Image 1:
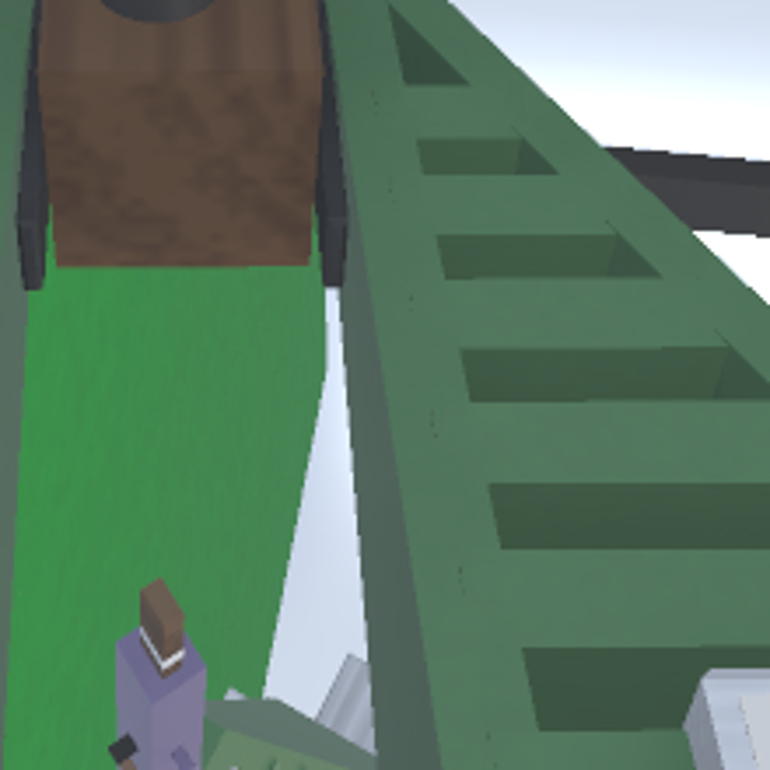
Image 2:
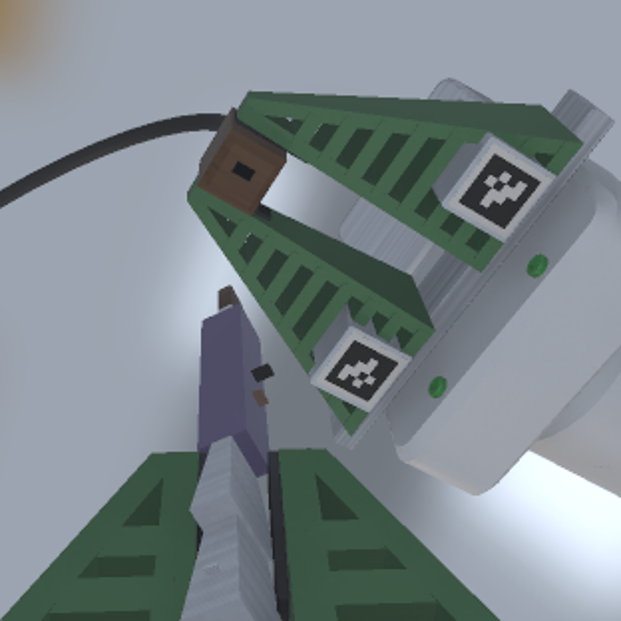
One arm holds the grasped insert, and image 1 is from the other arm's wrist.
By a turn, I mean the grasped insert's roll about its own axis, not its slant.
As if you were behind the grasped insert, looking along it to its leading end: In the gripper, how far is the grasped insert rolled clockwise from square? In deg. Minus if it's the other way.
-25
